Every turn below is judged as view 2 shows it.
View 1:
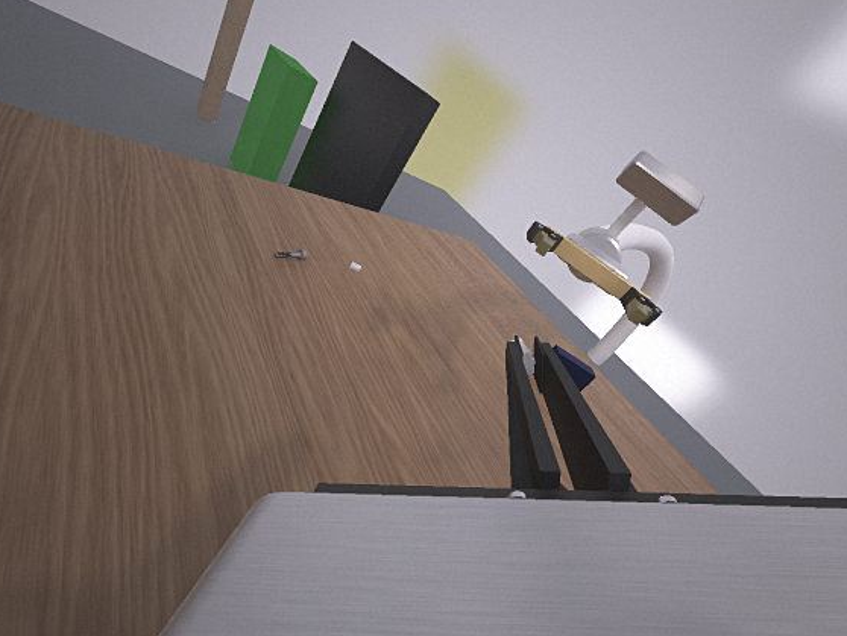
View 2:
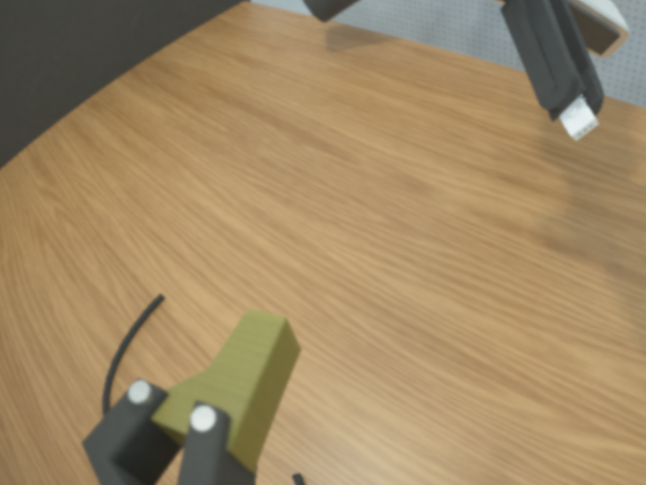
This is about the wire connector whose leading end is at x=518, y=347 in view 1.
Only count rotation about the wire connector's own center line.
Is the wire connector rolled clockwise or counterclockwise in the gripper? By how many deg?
clockwise, 17.2°
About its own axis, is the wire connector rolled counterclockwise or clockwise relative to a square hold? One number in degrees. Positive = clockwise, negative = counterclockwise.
17.2
